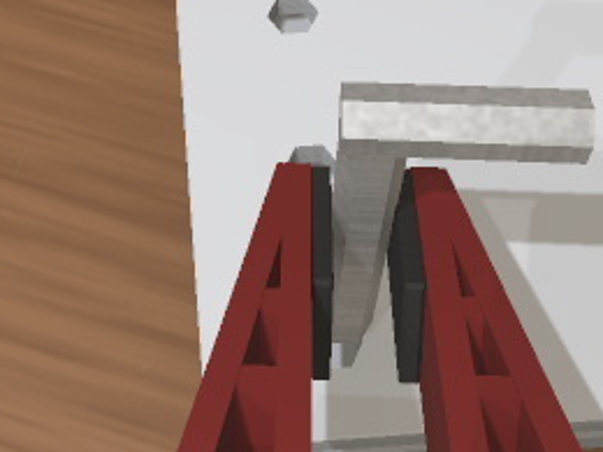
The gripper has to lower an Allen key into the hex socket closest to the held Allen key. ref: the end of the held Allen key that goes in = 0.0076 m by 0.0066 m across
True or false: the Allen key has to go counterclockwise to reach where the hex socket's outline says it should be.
True.

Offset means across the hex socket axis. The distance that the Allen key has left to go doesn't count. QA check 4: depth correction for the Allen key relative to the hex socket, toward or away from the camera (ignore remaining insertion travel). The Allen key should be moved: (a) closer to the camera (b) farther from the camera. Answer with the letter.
a

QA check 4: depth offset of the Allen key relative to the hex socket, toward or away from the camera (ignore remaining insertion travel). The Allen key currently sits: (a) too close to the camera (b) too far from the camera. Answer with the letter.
b

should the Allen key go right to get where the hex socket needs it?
no

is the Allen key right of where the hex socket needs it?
yes
